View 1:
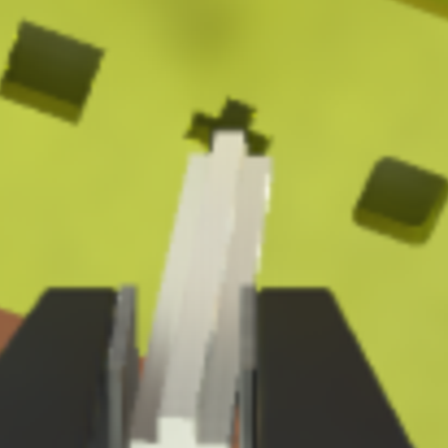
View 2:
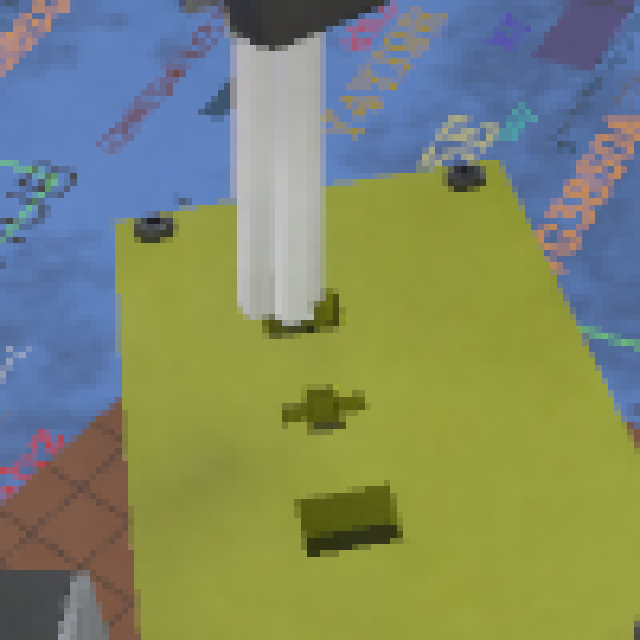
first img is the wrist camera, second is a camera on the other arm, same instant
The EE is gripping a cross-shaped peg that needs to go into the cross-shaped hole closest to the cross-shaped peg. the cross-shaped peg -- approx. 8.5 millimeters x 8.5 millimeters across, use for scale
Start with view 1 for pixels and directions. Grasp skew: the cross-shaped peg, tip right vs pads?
Yes
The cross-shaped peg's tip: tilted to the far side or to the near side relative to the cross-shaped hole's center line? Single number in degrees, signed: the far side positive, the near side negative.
-6
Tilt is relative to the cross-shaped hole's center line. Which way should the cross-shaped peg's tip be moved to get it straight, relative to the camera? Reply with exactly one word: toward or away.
away
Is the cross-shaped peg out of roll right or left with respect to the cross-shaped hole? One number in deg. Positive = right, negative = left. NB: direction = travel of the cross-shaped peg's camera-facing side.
-21
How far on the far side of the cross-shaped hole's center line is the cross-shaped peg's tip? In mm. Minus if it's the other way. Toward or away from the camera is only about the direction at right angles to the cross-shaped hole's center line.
-3
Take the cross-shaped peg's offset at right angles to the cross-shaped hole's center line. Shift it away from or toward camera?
Away
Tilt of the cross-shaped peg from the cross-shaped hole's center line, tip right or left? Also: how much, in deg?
Right, 2 deg
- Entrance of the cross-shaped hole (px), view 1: (228, 138)
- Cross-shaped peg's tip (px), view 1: (230, 168)
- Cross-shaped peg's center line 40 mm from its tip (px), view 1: (187, 404)
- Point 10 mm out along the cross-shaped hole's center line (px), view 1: (223, 176)
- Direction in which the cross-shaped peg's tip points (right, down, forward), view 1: [0.08, -0.54, 0.84]
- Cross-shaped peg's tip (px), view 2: (280, 304)
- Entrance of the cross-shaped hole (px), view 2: (323, 407)
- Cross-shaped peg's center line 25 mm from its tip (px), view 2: (277, 83)
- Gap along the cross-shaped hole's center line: 14 mm
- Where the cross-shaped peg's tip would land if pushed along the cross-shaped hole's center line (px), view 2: (297, 412)
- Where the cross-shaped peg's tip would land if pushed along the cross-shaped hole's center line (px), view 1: (236, 116)
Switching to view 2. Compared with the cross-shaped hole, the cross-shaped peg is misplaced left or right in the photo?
Left
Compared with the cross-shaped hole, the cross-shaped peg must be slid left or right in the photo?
Right
